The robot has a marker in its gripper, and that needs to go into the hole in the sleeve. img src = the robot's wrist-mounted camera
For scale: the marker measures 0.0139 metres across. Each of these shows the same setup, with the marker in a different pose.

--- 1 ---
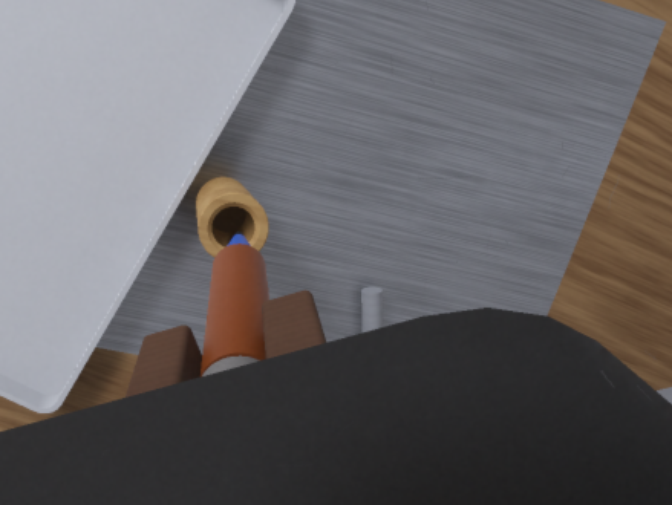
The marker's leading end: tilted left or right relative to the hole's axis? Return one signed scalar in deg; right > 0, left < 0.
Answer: 5
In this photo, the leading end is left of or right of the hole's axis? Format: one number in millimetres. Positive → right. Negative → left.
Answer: 0.1
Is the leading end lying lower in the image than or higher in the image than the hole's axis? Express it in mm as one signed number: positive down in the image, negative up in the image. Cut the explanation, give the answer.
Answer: -2.1
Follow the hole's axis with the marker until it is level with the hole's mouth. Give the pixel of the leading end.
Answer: (234, 222)
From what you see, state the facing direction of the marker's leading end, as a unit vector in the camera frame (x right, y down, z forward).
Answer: [0.00, -0.41, 0.91]

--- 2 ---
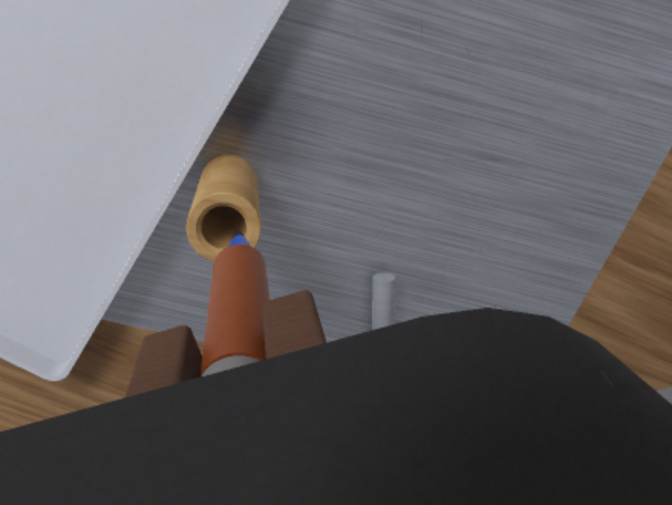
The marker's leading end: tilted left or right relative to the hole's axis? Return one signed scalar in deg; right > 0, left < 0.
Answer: -1
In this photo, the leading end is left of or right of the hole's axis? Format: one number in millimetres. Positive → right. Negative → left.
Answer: 5.2
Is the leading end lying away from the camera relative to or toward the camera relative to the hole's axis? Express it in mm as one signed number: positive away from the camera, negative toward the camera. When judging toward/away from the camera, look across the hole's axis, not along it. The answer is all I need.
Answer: -2.2
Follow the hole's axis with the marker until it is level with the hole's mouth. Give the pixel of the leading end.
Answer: (240, 224)
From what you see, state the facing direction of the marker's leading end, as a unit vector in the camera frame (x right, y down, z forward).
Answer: [0.00, -0.40, 0.91]
